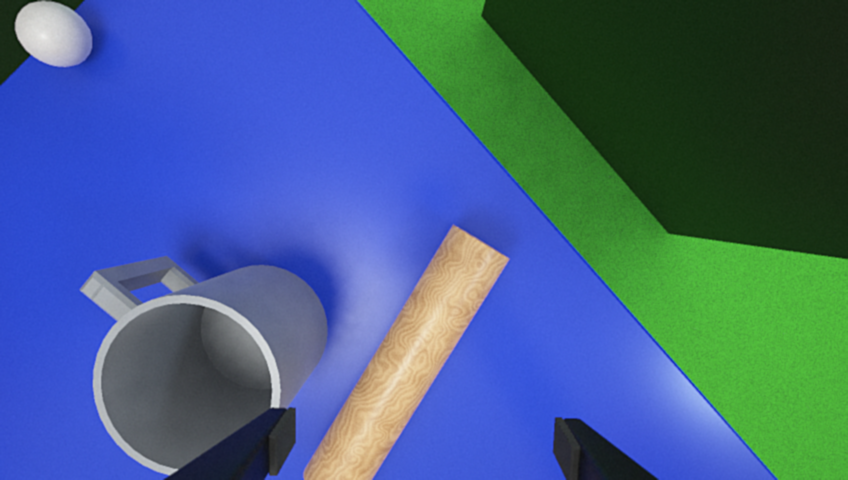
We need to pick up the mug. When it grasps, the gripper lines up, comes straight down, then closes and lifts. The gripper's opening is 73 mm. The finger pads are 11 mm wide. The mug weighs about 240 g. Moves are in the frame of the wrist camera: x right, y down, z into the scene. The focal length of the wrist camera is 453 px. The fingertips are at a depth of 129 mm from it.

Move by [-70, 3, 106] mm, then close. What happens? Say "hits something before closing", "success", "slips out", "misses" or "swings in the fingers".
success

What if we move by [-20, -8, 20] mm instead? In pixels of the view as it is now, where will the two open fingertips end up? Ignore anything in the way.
[253, 374] and [475, 382]

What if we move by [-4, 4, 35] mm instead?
[313, 396] and [515, 403]

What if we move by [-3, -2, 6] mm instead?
[290, 411] and [536, 420]

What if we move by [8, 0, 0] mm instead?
[326, 424] and [583, 434]

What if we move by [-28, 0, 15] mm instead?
[221, 405] and [451, 414]

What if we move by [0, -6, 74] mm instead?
[342, 343] and [506, 349]

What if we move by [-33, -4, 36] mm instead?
[234, 372] and [434, 379]

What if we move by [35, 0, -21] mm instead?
[420, 460] and [727, 471]
